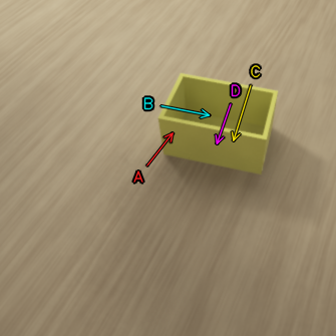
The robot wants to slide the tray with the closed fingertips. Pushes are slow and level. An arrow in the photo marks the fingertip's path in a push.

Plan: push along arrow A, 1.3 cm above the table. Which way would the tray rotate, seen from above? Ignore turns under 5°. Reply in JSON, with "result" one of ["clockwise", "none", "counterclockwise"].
{"result": "clockwise"}
